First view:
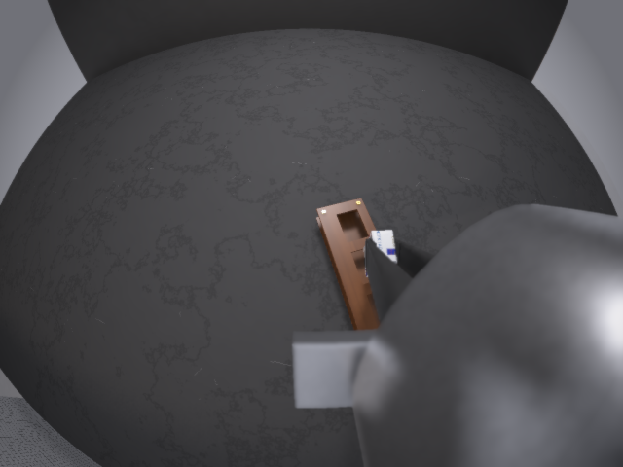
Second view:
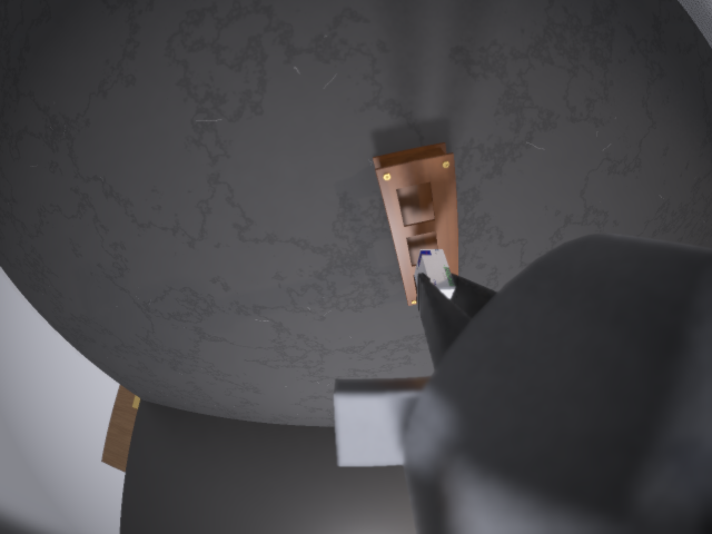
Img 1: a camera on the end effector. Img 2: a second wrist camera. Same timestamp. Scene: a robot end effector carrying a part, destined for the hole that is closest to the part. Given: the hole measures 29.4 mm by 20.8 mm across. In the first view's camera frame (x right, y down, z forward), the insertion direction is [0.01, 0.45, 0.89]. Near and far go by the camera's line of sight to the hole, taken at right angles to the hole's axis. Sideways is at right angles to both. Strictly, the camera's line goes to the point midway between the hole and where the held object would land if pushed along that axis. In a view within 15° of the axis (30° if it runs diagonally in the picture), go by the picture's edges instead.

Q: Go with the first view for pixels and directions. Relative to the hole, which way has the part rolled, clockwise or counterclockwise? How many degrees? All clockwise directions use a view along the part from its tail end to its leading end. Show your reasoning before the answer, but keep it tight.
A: Across its leading end, its midline runs from (365, 263) to (381, 262)
Matched to the hole, that would run from (366, 265) to (381, 260)
So it's rolled about 16° clockwise
=> 16° clockwise
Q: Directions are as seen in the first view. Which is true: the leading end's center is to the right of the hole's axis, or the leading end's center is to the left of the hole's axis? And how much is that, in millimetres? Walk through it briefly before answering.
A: Leading end at (373, 262), hole at (368, 264)
Gap along the axis ≈ 15.2 mm
Pushed straight in, it lands at (369, 269)
Its miss has a component of 1.1 px right
Scale that way ≈ 1.17 px/mm
Offset = 1.1 / 1.17 = 0.9 mm
=> 0.9 mm right
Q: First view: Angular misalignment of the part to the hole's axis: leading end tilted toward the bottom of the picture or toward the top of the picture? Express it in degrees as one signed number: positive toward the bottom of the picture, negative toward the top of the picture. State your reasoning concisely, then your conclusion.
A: Leading end at (373, 262)
30 mm back along its center line: (383, 247)
If it were straight, that would be at (383, 247)
The difference has a component of 0.1 px toward the top of the picture
At about 1.4 px/mm, that's 0.1 / 1.4 = 0.1 mm
Its tail end leans asin(0.1 / 30) = 0° that way
=> 0
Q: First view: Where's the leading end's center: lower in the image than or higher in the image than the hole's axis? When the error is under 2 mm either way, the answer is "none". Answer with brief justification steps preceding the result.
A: Leading end at (373, 262), hole at (368, 264)
Gap along the axis ≈ 15.2 mm
Pushed straight in, it lands at (369, 269)
Its miss has a component of 4.6 px toward the bottom of the picture
Scale that way ≈ 1.14 px/mm
Offset = 4.6 / 1.14 = 4.0 mm
=> lower
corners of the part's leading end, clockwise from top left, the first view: (364, 250), (380, 249), (383, 275), (366, 276)
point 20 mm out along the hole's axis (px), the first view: (373, 255)
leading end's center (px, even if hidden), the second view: (427, 261)
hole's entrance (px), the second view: (423, 249)
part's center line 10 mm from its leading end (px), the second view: (430, 272)
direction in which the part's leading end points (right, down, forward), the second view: [-0.03, -0.72, 0.69]
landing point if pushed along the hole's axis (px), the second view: (423, 245)
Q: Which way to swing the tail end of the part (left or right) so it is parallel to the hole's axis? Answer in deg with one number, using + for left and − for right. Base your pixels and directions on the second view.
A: 0
